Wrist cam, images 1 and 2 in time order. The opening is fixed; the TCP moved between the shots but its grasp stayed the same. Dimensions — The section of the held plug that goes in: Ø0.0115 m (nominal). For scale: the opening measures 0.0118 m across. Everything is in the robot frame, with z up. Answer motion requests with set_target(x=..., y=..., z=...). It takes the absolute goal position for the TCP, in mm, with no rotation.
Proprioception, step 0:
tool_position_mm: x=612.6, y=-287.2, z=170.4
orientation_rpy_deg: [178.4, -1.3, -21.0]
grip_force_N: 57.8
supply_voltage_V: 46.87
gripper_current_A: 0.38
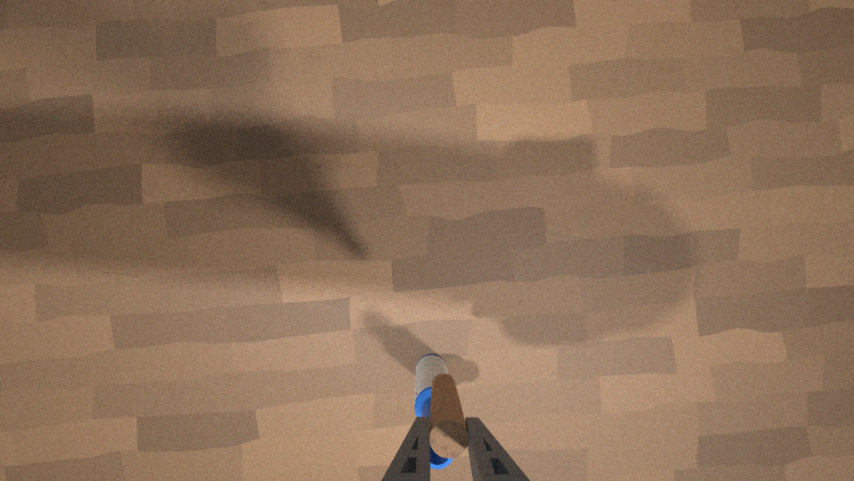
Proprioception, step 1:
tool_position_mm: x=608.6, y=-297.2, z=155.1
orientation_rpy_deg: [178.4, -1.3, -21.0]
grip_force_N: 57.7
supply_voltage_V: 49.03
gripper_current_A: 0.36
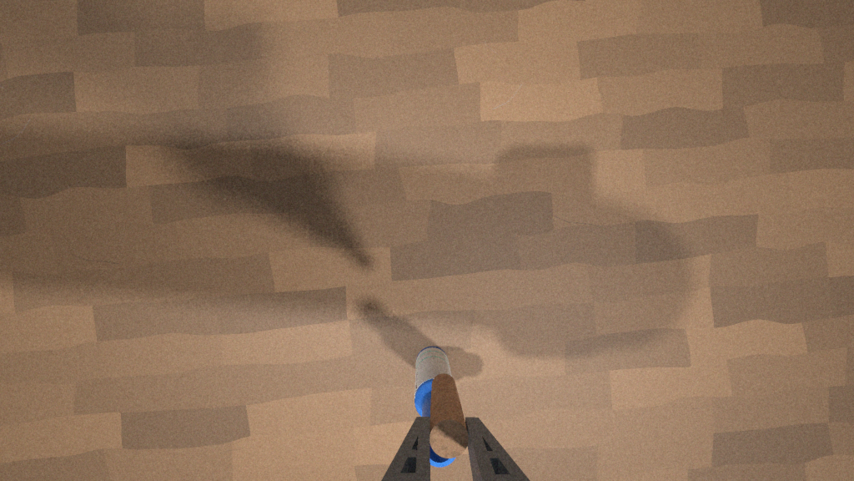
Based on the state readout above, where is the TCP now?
x=608.6, y=-297.2, z=155.1
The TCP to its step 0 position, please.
set_target(x=612.6, y=-287.2, z=170.4)
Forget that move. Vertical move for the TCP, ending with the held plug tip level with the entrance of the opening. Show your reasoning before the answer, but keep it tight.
Now at x=608.6, y=-297.2, z=155.1
Move by x=0.0, y=0.0, z=-5.5
x: 608.6 + 0.0 = 608.6
y: -297.2 + 0.0 = -297.2
z: 155.1 - 5.5 = 149.6
Answer: set_target(x=608.6, y=-297.2, z=149.6)
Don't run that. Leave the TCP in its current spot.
set_target(x=608.6, y=-297.2, z=155.1)
